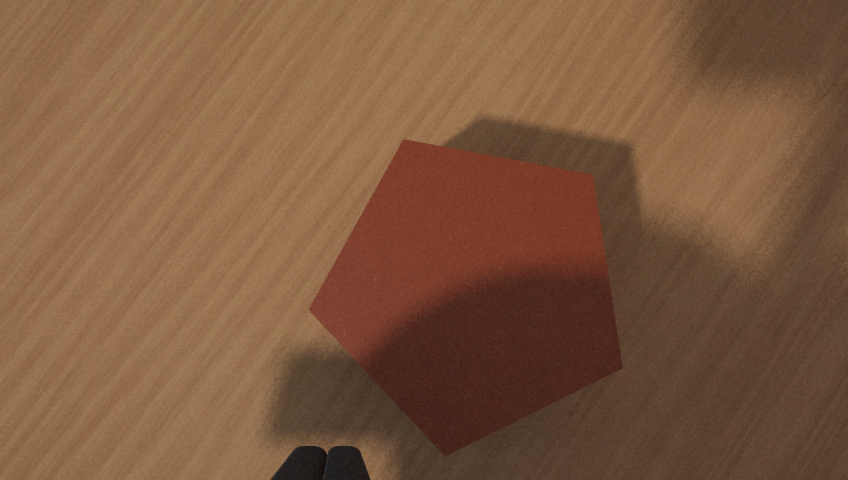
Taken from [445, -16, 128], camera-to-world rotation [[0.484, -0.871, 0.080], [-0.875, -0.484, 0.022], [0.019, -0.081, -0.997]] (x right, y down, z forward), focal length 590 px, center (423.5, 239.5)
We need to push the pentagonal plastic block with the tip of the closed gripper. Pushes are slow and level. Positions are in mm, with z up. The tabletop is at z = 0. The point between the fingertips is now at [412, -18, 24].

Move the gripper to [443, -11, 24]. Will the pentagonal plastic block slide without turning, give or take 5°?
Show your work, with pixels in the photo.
The push goes from [327, 464] to [381, 283].
In the photo, it goes mostly up.
The center of mass is at [467, 287]. Projected to the push's height, it's at [472, 287].
The push's line passes left of the center of mass.
Pushing up, left of the center of mass, turns it clockwise.
Answer: No.

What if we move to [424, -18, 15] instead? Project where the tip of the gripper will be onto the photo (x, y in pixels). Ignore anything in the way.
[367, 391]

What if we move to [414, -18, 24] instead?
[334, 451]

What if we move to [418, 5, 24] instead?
[225, 367]

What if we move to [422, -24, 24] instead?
[385, 430]

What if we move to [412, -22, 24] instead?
[344, 473]
